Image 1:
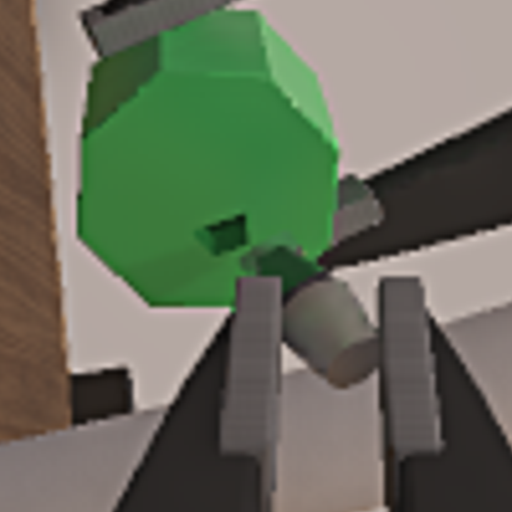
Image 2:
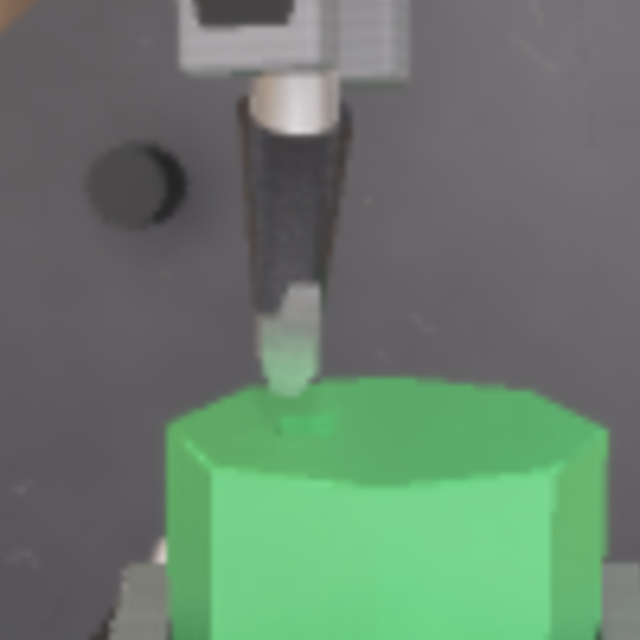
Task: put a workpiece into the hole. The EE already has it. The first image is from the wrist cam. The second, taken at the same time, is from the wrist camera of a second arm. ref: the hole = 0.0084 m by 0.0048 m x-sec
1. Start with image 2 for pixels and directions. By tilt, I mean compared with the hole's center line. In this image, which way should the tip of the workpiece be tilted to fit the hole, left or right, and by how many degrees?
Right, 2 degrees
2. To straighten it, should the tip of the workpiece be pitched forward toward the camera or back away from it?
The tip should be pitched forward toward the camera.
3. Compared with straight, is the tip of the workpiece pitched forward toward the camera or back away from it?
The tip is pitched back away from the camera.
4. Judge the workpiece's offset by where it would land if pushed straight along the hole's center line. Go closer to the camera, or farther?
Farther.
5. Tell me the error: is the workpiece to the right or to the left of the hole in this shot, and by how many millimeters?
To the left, 1.9 millimeters
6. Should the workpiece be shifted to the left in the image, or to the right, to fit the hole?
It should be shifted to the right.
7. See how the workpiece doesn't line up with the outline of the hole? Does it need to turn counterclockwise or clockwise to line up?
clockwise
